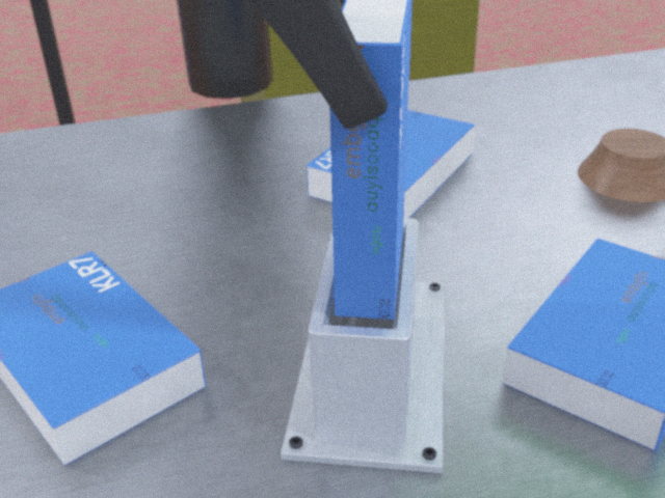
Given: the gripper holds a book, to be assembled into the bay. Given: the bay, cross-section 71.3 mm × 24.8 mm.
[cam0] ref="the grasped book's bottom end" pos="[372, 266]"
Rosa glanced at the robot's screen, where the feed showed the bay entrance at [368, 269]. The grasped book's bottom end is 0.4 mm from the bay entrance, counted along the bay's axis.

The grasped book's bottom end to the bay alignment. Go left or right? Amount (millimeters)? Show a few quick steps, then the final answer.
Bottom at [372, 266], bay at [368, 269]
Gap along the axis ≈ 0.4 mm
Pushed straight in, it lands at [372, 266]
Its miss has a component of 3.5 px right
Scale that way ≈ 2.41 px/mm
Offset = 3.5 / 2.41 = 1.5 mm
Answer: 1.5 mm left
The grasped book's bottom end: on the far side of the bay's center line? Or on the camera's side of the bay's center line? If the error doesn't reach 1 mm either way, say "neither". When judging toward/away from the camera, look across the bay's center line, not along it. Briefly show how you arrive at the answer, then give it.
Bottom at [372, 266], bay at [368, 269]
Gap along the axis ≈ 0.4 mm
Pushed straight in, it lands at [372, 266]
Its miss has a component of 2.8 px away from the camera
Scale that way ≈ 1.39 px/mm
Offset = 2.8 / 1.39 = 2.0 mm
Answer: Far side
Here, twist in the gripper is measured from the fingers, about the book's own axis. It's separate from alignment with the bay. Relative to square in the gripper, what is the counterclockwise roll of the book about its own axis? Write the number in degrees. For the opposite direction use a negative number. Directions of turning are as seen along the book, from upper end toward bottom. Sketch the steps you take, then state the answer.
Across its bottom, its midline runs from [346, 264] to [398, 267]
Square in the fingers, that would run from [346, 264] to [398, 267]
So it's rolled about 0°
Answer: 0
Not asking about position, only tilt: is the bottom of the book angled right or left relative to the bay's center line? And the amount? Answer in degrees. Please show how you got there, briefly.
Bottom at [372, 266]
50 mm back along its center line: [373, 158]
If it were straight, that would be at [372, 158]
The difference has a component of 0.4 px right
At about 2.64 px/mm, that's 0.4 / 2.64 = 0.2 mm
Its upper end leans asin(0.2 / 50) = 0° that way
Answer: 0 degrees
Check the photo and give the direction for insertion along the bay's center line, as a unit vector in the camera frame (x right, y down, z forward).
[0.02, 0.83, 0.56]
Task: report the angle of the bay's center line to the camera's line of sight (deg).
55
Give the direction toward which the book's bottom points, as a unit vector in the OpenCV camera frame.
[0.02, 0.83, 0.56]
